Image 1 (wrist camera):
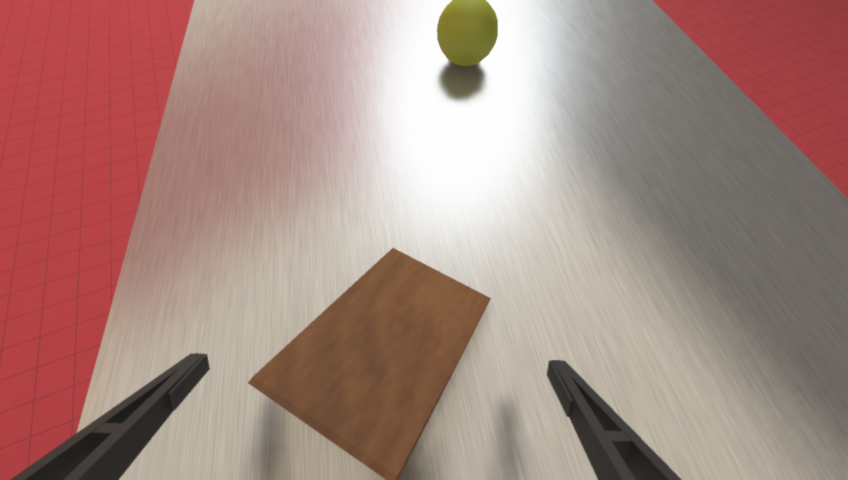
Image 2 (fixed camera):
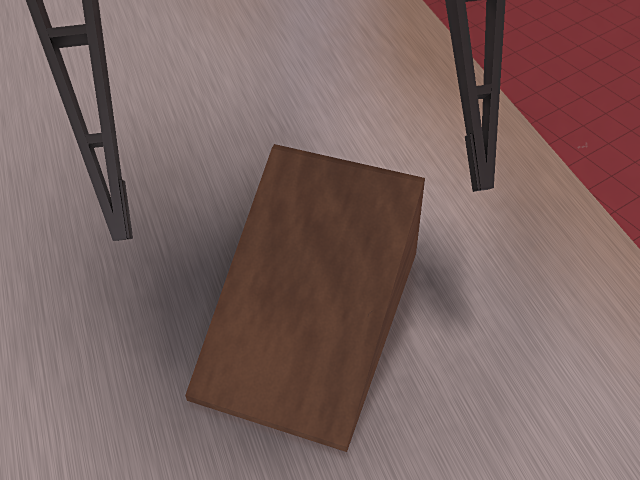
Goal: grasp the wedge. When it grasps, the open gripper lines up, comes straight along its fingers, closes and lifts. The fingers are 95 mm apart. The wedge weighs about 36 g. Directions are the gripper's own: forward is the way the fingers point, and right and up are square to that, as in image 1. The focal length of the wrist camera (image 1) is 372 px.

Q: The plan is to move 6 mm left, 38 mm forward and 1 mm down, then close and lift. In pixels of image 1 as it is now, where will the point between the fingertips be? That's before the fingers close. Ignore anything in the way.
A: (373, 302)

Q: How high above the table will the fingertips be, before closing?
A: 7 mm

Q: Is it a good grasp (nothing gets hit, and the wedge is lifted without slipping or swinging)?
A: Yes.
